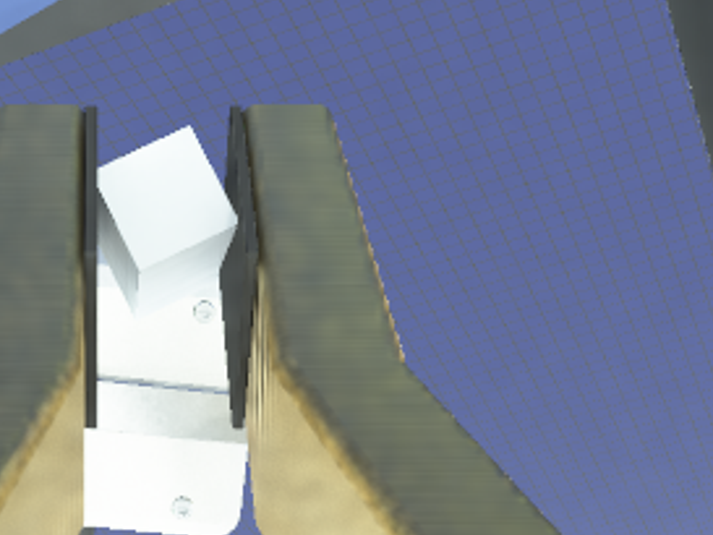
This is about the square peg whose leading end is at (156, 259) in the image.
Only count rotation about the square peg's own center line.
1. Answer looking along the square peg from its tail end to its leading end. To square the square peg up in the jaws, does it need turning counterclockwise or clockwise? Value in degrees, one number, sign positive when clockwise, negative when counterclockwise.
25
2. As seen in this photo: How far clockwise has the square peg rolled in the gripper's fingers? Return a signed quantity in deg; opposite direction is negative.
-25
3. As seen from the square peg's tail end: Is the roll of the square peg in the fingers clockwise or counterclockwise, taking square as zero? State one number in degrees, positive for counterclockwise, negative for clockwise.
25
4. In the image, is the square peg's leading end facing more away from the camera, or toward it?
Away
